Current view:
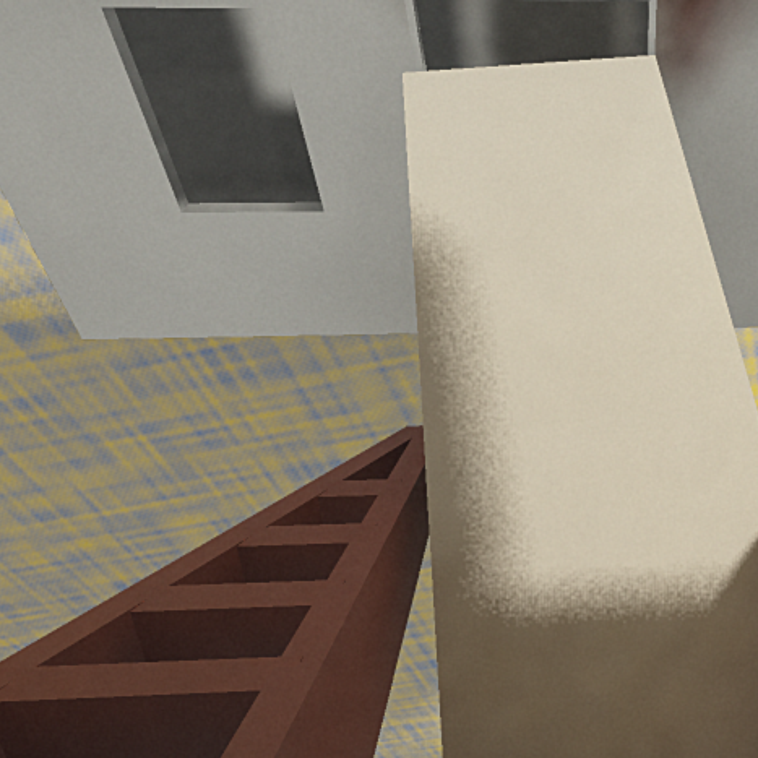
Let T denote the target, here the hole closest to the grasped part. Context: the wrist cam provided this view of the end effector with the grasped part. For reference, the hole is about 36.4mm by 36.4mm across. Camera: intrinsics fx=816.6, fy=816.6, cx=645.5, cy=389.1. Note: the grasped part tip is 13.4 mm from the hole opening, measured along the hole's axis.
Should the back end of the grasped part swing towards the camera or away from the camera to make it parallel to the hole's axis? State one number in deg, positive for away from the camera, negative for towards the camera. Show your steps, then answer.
Tip at (537, 152)
50 mm back along its center line: (584, 435)
If it were straight, that would be at (518, 351)
The difference has a component of 95.2 px away from the camera
At about 6.37 px/mm, that's 95.2 / 6.37 = 14.9 mm
Its back end leans asin(14.9 / 50) = 17° that way, so its tip points towards the camera
So: -17
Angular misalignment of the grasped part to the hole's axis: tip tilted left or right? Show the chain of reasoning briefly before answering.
Tip at (537, 152)
50 mm back along its center line: (584, 435)
If it were straight, that would be at (518, 351)
The difference has a component of 78.2 px right
At about 8.51 px/mm, that's 78.2 / 8.51 = 9.2 mm
Its back end leans asin(9.2 / 50) = 11° that way, so its tip points left
So: Left
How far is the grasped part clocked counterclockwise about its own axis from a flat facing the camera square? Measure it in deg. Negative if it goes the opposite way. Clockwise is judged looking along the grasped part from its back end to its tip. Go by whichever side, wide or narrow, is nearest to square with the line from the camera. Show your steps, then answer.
Across its tip, its midline runs from (432, 161) to (638, 143)
Square to the camera, that would run from (433, 167) to (638, 138)
So it's rolled about 4° clockwise
So: -4
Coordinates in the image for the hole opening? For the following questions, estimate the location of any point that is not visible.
(539, 117)
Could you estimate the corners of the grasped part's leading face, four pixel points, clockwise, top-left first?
(412, 73), (644, 57), (633, 213), (447, 231)
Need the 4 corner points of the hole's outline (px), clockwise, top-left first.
(411, 1), (649, 3), (644, 213), (444, 215)
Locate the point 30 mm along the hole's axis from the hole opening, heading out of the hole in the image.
(530, 203)
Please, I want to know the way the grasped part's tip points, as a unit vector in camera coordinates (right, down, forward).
[-0.18, -0.85, 0.49]
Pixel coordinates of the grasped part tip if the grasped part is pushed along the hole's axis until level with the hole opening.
(540, 117)
